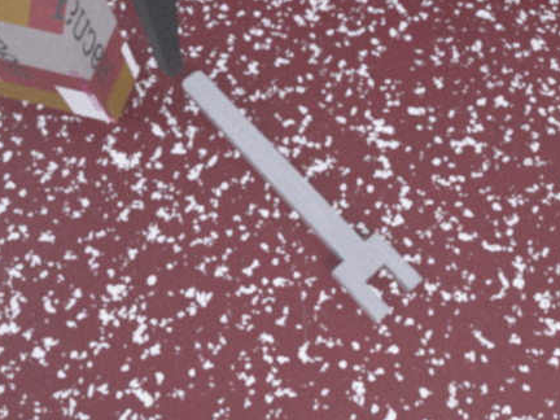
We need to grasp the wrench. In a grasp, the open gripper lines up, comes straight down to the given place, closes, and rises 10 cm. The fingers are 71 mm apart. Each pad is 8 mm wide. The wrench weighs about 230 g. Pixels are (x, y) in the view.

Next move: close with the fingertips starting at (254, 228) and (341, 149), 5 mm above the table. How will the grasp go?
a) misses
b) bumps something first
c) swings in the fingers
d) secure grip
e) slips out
d
